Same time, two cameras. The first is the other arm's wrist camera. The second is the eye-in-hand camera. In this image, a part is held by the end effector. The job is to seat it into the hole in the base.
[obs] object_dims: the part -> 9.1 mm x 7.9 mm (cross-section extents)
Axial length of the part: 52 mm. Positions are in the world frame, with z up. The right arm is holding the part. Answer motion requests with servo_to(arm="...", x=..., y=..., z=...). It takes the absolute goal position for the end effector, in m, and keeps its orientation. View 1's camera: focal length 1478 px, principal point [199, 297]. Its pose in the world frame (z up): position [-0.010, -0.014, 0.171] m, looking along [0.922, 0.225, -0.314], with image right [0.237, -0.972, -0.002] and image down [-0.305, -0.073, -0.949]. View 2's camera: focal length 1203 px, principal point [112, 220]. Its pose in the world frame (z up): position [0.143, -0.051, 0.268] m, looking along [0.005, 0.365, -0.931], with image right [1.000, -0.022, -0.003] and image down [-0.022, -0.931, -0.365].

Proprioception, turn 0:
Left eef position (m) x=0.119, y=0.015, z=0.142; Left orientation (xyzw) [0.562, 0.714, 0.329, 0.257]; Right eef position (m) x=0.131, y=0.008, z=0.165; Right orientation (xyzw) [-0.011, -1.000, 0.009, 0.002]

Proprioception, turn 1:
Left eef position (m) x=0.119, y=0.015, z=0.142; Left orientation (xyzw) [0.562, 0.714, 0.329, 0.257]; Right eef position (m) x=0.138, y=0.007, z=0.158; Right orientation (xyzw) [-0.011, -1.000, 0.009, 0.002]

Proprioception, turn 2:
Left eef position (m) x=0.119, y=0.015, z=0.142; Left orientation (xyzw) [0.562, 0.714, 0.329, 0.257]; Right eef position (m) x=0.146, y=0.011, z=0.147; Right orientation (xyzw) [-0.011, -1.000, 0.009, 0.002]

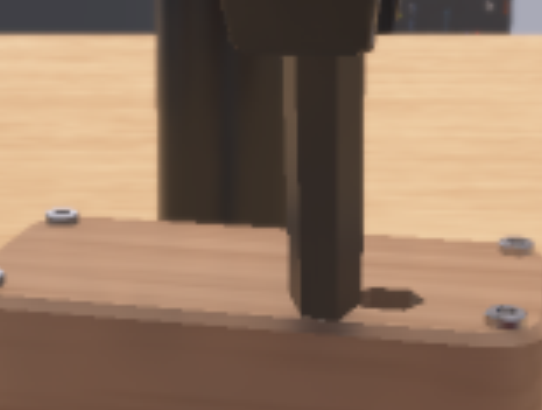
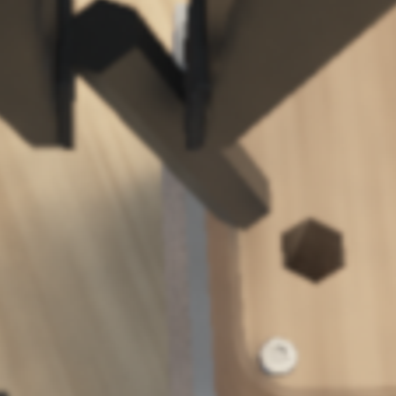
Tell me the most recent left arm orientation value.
[0.562, 0.714, 0.329, 0.257]
